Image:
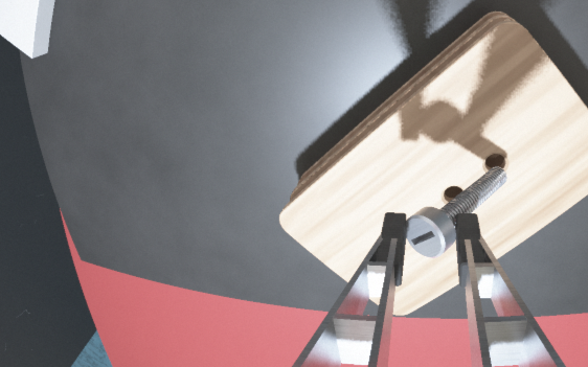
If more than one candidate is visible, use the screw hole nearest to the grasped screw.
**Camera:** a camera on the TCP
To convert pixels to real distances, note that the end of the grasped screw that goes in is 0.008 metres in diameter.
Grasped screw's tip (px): [498, 175]
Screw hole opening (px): [495, 164]
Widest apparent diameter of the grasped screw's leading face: 19 px
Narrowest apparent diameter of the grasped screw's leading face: 16 px
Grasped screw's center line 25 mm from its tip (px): [465, 203]
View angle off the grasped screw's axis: 36.2°
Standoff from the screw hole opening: 9.0 mm
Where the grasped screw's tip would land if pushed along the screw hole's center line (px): [495, 165]
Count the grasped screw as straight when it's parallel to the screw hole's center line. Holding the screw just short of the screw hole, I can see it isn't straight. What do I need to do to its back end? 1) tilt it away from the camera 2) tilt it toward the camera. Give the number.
1
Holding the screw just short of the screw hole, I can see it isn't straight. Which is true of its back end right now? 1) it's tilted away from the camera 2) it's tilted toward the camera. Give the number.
2
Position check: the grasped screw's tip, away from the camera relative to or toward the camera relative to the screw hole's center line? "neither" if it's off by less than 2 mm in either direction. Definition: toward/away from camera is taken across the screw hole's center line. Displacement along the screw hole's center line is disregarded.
neither
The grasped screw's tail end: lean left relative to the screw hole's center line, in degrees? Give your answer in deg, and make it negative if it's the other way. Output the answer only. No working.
32.6
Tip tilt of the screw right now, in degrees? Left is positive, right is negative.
-32.6°
